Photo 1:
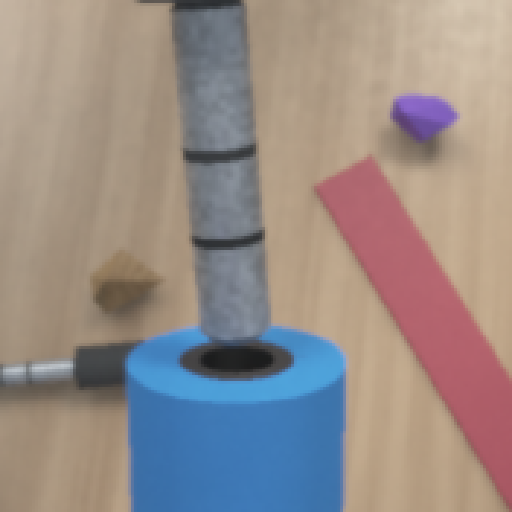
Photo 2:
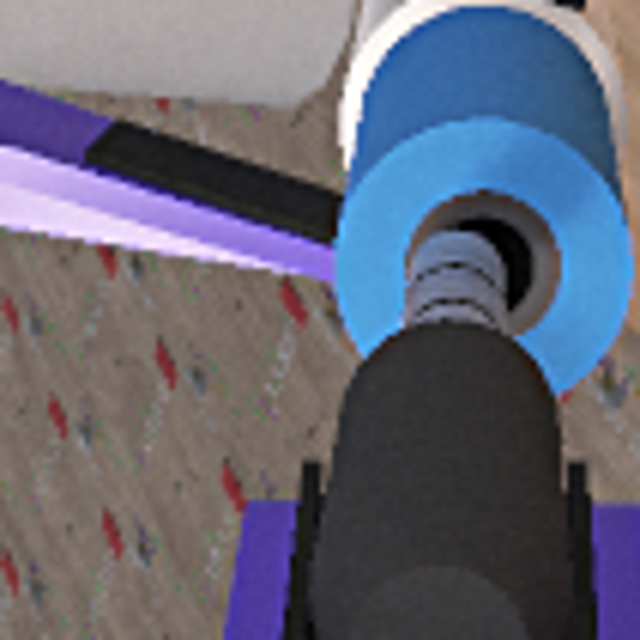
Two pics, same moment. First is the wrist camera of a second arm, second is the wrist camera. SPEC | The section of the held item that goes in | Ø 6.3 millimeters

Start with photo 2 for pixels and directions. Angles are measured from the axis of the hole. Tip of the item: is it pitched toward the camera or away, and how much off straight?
Away, 5°
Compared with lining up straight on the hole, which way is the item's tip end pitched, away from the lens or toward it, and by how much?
Away from the lens, 5°
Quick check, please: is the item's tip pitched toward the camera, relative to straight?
No
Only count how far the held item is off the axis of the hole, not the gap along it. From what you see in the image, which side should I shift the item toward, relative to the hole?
The right
